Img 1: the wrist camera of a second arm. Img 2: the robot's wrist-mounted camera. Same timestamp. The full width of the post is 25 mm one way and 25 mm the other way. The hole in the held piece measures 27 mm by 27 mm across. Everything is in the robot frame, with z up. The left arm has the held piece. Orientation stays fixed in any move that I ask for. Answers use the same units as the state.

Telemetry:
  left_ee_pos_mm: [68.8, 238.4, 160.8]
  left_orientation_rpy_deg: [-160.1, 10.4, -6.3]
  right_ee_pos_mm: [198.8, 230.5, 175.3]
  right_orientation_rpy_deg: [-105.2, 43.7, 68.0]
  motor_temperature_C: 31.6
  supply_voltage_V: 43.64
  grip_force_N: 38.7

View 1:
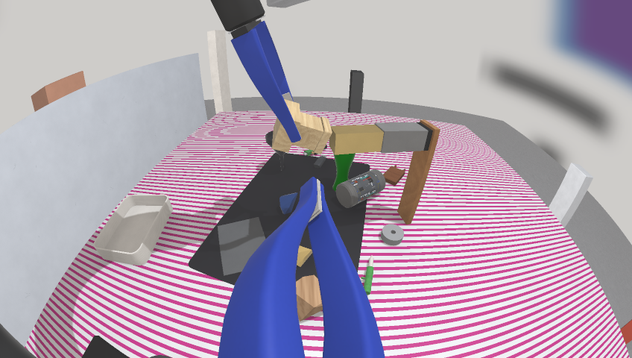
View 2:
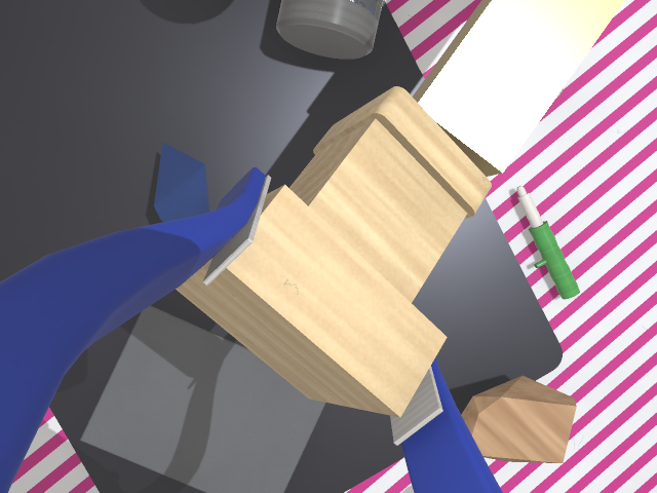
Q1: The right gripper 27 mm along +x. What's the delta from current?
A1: [27.0, 0.0, 0.0]
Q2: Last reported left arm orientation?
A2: [-160.1, 10.4, -6.3]
